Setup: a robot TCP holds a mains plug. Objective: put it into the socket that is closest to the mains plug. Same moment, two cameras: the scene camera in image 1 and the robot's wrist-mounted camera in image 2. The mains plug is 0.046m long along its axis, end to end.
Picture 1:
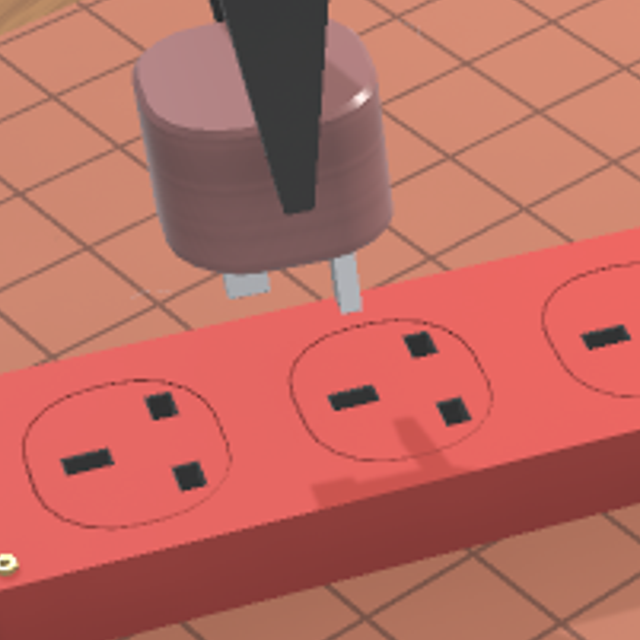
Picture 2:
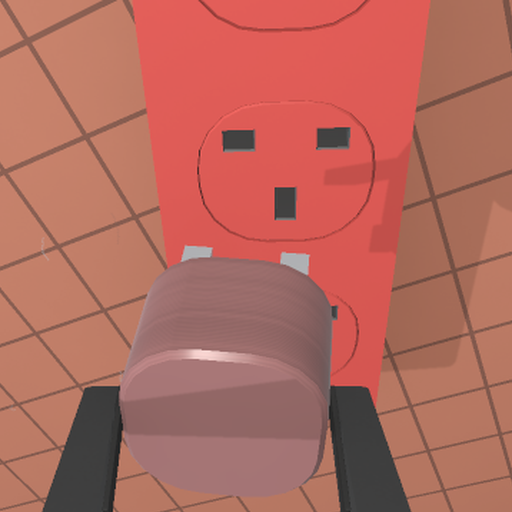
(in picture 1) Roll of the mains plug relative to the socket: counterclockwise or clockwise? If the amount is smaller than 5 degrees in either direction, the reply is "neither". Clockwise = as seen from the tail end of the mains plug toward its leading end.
neither
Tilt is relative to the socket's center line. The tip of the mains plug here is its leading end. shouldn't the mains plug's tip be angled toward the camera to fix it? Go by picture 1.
no
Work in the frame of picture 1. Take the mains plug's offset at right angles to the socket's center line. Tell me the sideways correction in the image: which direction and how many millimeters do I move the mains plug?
Right, 17.2 mm
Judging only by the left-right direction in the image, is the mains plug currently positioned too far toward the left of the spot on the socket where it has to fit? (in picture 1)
Yes
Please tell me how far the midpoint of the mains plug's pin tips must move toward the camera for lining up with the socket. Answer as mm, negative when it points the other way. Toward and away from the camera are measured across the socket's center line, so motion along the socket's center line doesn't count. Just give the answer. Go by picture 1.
6.0
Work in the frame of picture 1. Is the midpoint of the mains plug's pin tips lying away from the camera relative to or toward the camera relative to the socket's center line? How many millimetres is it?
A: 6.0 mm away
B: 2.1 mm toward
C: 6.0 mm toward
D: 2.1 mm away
A
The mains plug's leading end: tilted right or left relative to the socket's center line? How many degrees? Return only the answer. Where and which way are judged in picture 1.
Right, 1 degree
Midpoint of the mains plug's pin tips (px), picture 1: [286, 283]
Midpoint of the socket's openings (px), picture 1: [390, 388]
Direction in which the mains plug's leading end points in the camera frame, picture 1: [0.00, 0.74, 0.67]
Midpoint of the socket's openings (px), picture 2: [285, 176]
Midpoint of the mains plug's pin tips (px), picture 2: [246, 289]
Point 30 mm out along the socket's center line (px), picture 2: [286, 249]
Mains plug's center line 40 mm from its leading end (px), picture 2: [225, 411]
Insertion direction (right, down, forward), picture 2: [0.05, -0.74, 0.67]
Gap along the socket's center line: 23.4 mm
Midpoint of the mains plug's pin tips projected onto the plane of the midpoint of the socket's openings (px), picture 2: [248, 232]
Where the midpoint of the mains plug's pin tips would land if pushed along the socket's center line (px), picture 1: [299, 378]
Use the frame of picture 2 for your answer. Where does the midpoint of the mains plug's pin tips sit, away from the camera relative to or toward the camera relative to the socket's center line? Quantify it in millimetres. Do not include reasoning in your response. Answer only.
Away, 15.9 mm
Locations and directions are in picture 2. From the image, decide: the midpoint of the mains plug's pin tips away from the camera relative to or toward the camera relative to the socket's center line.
Away
